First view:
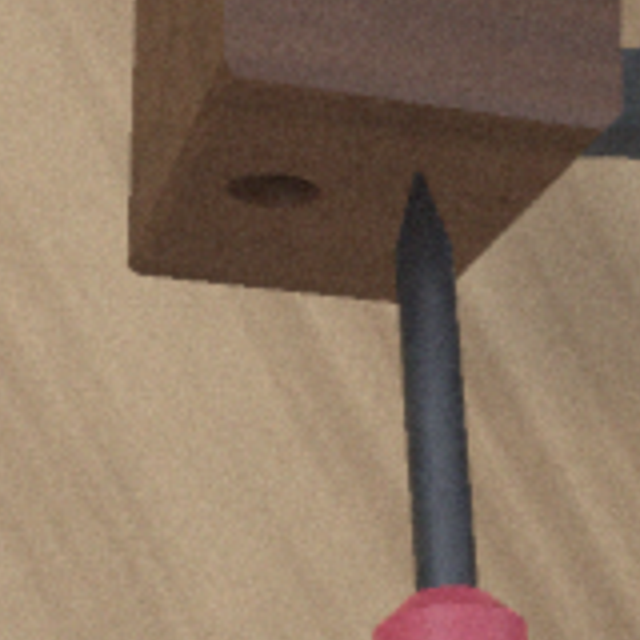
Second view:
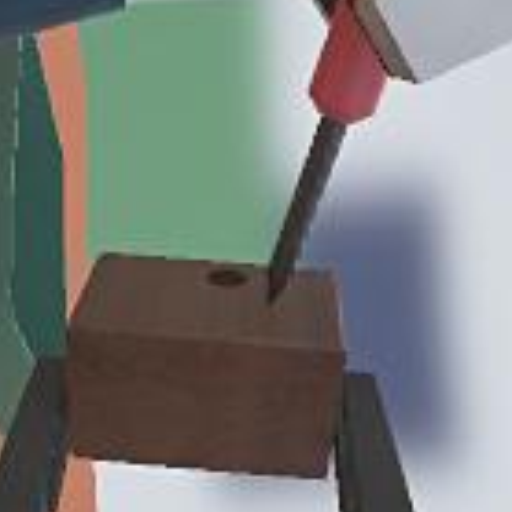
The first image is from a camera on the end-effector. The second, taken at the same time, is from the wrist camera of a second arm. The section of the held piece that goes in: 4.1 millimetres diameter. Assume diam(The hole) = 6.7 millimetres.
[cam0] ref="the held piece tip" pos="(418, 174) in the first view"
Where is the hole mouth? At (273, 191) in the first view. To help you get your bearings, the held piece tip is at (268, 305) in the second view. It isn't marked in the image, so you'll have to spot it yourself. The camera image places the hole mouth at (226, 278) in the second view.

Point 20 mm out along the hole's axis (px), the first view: (267, 467)
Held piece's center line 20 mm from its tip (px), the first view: (436, 437)
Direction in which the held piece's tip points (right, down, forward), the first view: [-0.07, -0.95, 0.32]
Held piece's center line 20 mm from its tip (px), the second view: (310, 189)
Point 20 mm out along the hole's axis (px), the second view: (235, 162)
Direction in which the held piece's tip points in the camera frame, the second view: [-0.29, 0.83, 0.48]
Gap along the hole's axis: 0.2 mm
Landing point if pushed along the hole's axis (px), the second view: (268, 306)
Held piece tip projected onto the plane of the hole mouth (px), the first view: (418, 171)

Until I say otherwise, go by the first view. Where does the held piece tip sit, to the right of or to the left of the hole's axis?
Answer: Right

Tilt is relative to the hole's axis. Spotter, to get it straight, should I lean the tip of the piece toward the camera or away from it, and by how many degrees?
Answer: Toward the camera, 12°

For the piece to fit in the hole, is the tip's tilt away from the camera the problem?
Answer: Yes

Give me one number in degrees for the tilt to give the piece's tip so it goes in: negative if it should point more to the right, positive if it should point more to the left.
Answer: -4°

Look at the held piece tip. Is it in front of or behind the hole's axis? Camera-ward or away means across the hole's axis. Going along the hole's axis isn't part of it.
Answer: In front

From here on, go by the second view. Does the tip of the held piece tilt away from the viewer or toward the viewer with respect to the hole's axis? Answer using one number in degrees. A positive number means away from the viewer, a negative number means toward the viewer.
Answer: 1
